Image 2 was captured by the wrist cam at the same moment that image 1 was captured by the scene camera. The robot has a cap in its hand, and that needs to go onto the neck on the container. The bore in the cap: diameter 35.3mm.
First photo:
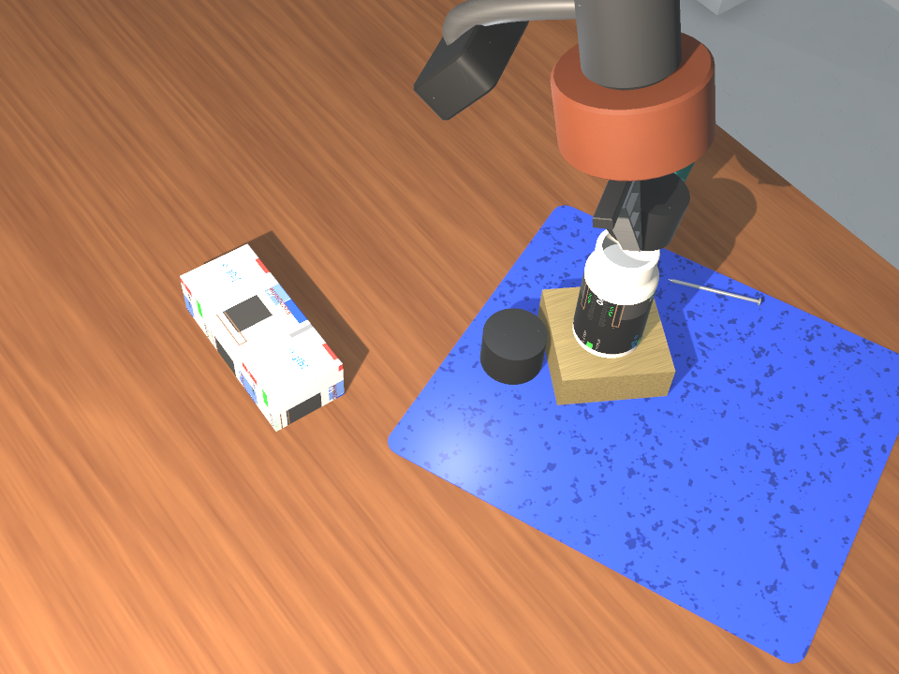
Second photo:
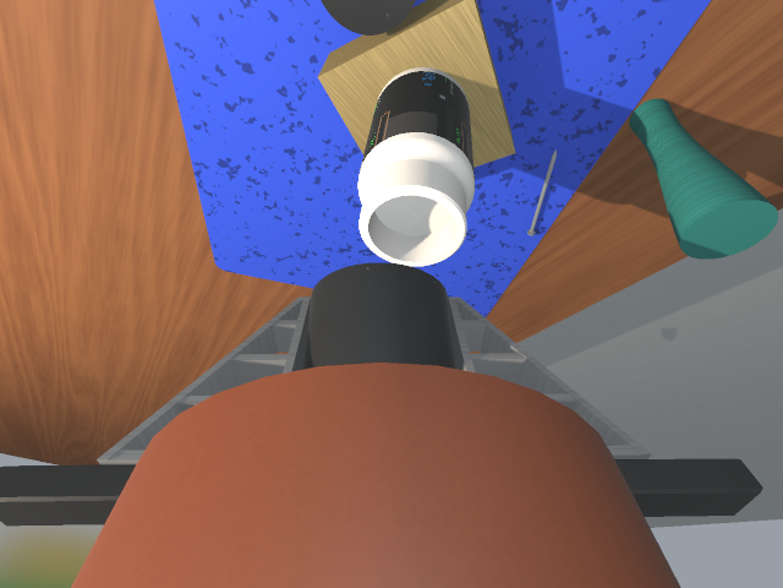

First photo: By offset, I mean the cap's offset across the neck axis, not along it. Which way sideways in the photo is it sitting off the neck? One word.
right
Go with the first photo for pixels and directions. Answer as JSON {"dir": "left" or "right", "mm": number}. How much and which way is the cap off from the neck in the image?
{"dir": "right", "mm": 2}
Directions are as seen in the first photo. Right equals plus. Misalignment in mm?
2 mm
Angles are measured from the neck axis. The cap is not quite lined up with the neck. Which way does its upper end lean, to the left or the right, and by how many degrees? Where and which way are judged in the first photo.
To the right, 7°
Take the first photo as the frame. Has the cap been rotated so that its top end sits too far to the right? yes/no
yes
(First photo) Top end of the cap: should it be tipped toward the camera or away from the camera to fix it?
toward
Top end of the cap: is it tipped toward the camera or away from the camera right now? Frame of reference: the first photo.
away
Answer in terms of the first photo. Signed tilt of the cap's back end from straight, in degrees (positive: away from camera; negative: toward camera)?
+6°
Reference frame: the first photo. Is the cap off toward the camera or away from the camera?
toward the camera
